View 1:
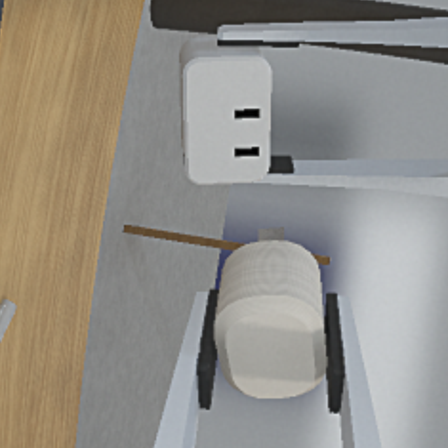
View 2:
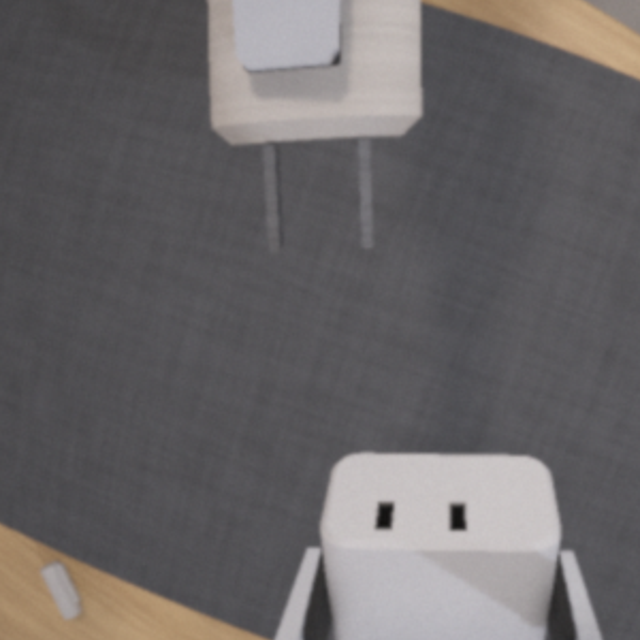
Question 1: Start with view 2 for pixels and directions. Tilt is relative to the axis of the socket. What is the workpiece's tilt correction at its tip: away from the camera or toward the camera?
The tip needs 11° away from the camera.

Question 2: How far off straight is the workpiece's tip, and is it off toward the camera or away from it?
11°, toward the camera

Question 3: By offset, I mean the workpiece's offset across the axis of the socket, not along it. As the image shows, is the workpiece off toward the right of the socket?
No

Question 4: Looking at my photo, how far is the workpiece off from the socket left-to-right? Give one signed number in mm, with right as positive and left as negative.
-13.9 mm

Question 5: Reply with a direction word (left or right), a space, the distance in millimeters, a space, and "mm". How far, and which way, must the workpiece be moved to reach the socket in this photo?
right 13.9 mm
